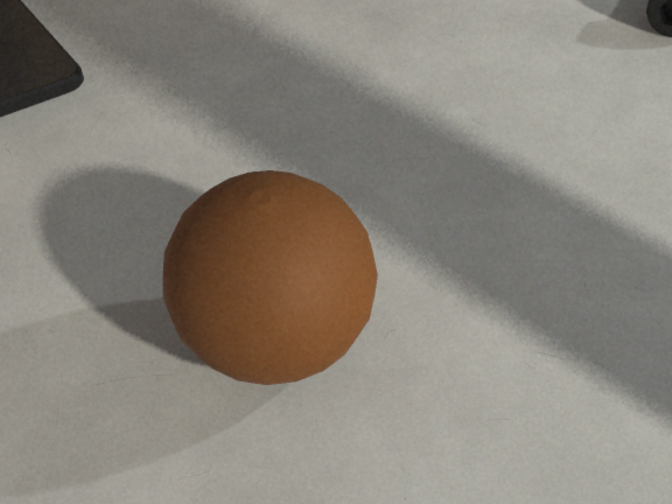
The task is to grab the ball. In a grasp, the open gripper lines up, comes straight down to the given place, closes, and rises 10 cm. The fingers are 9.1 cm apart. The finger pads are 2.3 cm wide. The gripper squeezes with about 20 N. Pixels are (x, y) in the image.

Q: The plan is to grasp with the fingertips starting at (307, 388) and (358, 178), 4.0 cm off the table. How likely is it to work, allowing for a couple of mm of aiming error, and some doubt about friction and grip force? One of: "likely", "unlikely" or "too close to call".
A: likely
